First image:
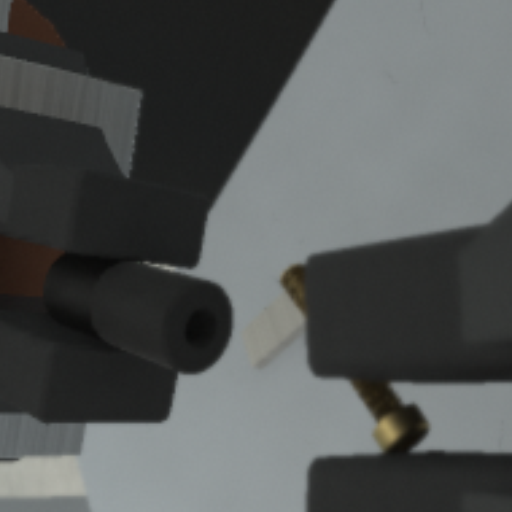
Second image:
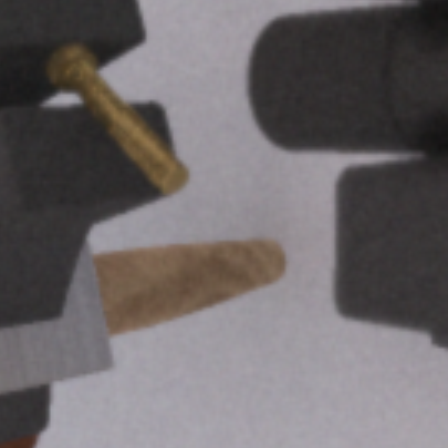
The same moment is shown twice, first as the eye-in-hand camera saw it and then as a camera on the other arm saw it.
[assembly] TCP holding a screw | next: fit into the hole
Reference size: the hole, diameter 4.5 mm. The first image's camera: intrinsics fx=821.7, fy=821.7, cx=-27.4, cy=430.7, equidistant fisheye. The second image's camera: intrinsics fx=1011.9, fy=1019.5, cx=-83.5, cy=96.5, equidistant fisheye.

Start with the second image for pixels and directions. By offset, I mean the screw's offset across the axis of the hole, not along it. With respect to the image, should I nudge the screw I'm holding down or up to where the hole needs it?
up
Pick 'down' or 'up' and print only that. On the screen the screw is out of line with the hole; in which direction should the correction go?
up
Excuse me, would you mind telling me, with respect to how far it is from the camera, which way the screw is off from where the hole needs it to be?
Too near the camera
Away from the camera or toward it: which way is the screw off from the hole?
toward
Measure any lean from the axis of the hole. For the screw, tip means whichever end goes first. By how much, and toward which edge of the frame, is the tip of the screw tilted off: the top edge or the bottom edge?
34° toward the bottom edge
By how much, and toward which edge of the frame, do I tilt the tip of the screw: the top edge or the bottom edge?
34° toward the top edge
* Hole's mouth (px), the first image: (201, 328)
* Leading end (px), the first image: (291, 273)
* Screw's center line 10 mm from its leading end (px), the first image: (350, 354)
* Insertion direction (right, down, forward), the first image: [-0.45, -0.32, 0.84]
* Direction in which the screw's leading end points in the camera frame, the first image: [-0.32, -0.79, 0.53]
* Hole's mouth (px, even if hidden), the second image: (289, 82)
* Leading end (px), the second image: (176, 181)
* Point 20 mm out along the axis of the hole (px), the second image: (127, 88)
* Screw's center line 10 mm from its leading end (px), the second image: (116, 116)
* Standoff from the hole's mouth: 12.1 mm
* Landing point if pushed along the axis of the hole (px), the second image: (280, 189)
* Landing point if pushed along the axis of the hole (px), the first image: (205, 253)
